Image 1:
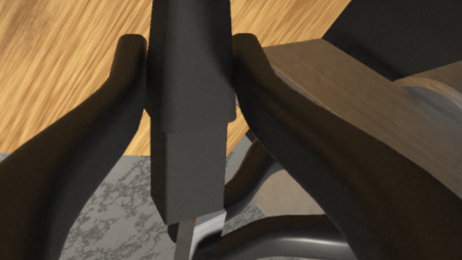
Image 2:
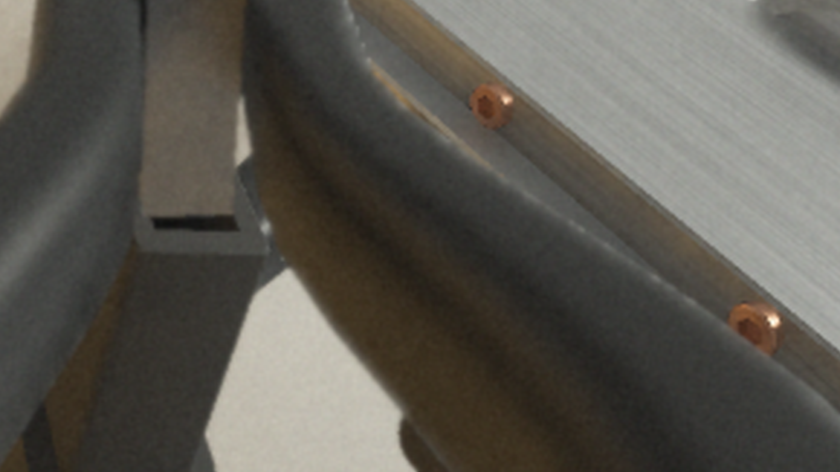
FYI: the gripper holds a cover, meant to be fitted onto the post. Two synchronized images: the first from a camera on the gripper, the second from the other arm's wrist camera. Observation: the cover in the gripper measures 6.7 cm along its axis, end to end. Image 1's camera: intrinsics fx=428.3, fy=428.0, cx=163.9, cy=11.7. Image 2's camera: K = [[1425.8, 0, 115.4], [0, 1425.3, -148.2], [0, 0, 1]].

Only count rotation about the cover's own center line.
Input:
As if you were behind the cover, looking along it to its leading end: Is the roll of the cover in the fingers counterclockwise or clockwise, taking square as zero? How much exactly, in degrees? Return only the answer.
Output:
counterclockwise, 21°
